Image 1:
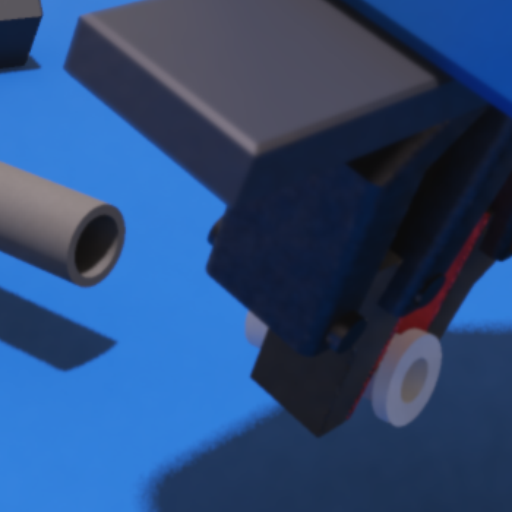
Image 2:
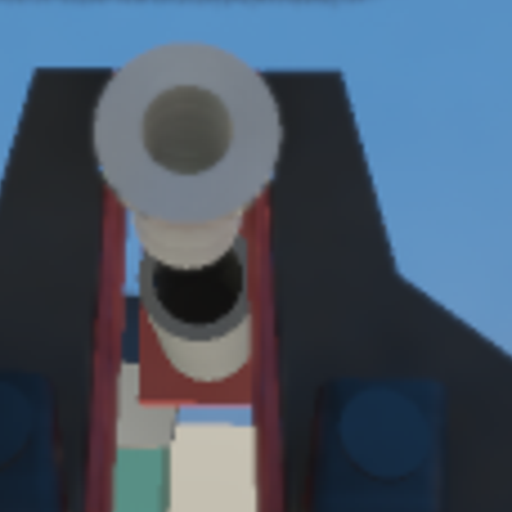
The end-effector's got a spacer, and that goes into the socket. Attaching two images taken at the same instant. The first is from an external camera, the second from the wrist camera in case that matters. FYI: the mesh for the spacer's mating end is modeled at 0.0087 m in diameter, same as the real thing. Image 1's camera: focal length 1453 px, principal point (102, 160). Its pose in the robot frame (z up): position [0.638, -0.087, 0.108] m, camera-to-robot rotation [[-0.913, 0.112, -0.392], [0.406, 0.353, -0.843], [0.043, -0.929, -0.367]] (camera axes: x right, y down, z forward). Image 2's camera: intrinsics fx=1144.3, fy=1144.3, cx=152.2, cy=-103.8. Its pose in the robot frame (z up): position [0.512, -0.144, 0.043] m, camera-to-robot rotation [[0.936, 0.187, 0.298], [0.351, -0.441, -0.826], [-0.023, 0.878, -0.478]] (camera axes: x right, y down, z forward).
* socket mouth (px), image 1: (96, 246)
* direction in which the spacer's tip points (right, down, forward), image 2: [0.02, 0.48, 0.88]
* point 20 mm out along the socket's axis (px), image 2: (190, 234)
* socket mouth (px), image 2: (198, 277)
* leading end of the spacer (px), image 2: (186, 212)
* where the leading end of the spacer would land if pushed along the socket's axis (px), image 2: (198, 280)

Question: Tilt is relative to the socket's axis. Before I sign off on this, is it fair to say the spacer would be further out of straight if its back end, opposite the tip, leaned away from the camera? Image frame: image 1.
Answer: No

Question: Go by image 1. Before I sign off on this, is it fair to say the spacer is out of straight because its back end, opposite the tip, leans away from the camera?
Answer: No
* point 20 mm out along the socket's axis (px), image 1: (207, 292)
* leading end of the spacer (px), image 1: (265, 314)
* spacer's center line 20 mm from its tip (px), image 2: (187, 140)
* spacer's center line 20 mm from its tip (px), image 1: (396, 372)
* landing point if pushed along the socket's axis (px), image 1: (96, 244)

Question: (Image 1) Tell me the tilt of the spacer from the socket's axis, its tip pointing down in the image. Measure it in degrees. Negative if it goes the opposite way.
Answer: -1

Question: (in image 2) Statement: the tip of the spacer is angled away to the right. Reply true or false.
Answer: false

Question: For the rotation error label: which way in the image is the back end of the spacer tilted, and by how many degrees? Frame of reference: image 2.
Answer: Right, 2°
